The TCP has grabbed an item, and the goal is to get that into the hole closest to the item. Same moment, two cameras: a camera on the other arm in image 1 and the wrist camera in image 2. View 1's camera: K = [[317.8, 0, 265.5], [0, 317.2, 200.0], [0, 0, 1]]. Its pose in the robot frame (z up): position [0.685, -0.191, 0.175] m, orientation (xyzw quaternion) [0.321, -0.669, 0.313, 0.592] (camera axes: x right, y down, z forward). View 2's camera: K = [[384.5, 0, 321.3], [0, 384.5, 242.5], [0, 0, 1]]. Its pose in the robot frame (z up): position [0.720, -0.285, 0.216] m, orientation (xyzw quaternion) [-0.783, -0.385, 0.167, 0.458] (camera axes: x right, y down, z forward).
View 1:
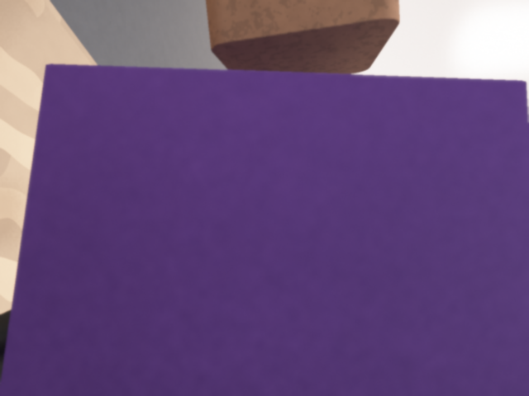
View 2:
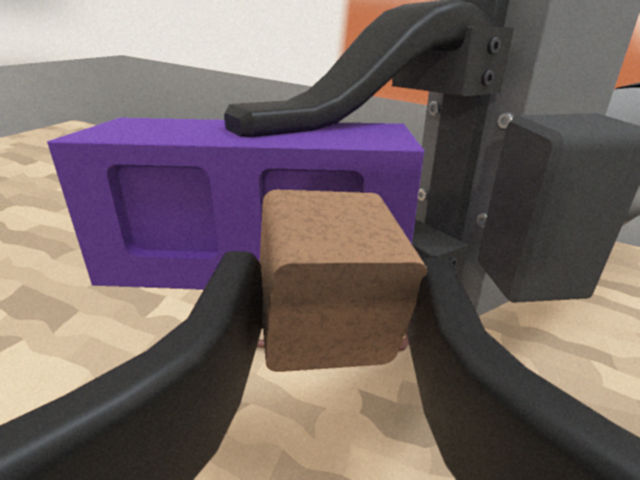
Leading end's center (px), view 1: (302, 61)
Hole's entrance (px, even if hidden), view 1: (293, 153)
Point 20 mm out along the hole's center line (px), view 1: (298, 28)
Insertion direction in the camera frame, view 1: [-0.05, 0.99, -0.12]
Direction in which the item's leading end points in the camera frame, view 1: [0.09, 0.99, 0.11]
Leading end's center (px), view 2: (318, 242)
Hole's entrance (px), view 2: (311, 218)
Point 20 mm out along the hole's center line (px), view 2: (303, 263)
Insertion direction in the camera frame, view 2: [0.05, -0.46, 0.89]
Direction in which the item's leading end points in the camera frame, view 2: [-0.18, -0.57, 0.80]
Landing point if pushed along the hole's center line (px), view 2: (321, 216)
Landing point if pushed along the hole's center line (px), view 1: (299, 148)
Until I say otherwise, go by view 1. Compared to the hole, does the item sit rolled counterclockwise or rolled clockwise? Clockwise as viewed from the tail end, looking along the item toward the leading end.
Clockwise
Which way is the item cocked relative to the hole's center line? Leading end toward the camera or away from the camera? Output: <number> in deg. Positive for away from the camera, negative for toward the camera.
14
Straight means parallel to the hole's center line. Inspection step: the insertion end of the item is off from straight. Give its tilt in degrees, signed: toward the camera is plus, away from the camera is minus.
-14°
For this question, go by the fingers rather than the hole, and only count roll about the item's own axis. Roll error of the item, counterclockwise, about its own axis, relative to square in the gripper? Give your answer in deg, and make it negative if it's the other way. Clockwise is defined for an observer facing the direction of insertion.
-8
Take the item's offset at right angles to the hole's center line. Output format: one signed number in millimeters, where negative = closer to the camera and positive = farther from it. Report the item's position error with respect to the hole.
-2.3
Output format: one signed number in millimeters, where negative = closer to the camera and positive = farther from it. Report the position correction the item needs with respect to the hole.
2.3
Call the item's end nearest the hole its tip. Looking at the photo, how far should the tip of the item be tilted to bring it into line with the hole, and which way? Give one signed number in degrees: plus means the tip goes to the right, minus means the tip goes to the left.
-7°
